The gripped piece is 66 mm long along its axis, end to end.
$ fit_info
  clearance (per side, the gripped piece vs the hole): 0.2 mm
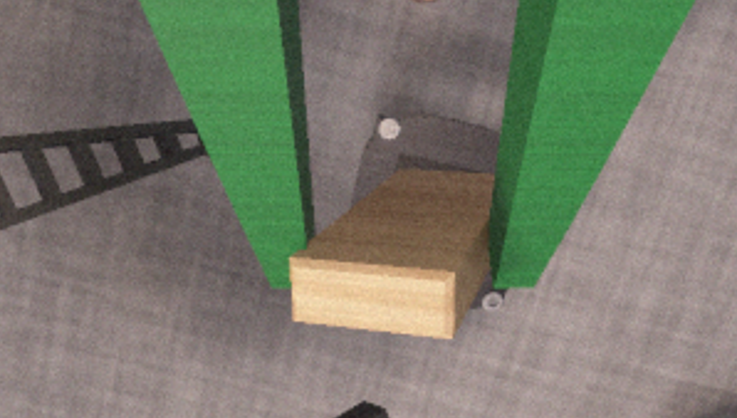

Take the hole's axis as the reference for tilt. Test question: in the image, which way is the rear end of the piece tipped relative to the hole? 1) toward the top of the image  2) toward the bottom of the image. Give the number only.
2

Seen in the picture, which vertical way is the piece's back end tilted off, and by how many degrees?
Down, 6°

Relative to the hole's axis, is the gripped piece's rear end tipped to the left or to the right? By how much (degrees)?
Left, 18°

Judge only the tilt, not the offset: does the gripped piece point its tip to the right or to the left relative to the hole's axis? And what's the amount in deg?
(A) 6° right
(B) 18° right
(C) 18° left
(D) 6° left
B

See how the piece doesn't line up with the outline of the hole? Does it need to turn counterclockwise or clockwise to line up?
clockwise

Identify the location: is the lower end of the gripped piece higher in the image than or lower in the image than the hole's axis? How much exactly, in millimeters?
Higher, 2.0 mm

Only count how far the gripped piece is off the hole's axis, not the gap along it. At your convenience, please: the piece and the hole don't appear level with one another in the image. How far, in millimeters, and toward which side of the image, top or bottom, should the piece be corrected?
Toward the bottom, 2.0 mm

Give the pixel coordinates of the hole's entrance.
(442, 184)

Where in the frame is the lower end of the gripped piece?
(457, 194)

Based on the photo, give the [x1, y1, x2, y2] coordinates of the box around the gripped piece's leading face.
[406, 173, 511, 216]

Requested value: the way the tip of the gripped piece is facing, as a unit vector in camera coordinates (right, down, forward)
[0.30, -0.37, 0.88]

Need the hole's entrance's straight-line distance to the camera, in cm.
21.4 cm

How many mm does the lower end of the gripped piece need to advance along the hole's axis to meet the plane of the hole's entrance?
Can't tell exactly from nearly end-on: roughly 21 to 43 mm. A look from the side would help.

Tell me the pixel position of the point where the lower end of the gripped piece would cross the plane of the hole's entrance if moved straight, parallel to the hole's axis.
(445, 177)
